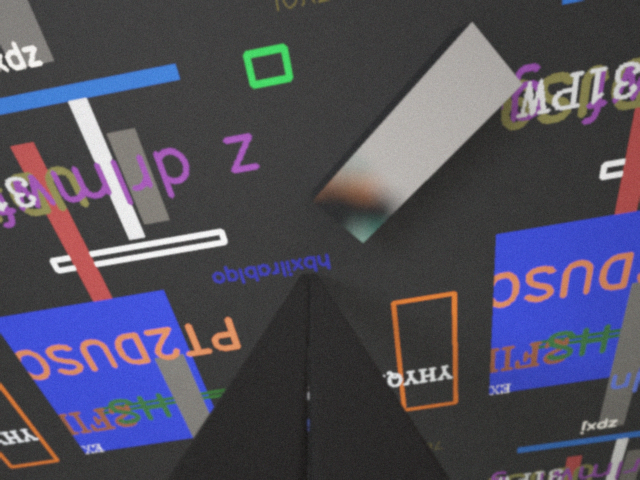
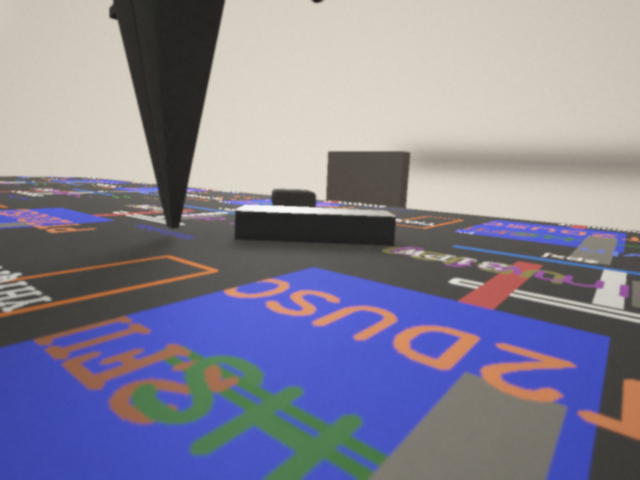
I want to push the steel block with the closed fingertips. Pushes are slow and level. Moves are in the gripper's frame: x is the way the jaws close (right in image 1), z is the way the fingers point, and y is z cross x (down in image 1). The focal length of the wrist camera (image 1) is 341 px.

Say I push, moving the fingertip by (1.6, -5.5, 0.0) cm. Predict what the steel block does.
It slides, and turns clockwise by about 15° (seen from above).

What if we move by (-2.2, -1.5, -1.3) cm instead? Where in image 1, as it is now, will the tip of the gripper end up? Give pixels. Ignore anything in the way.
(258, 262)

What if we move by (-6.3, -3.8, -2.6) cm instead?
(135, 221)

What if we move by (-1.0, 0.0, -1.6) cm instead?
(287, 295)

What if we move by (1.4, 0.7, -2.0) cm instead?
(341, 314)

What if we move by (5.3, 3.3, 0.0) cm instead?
(408, 330)
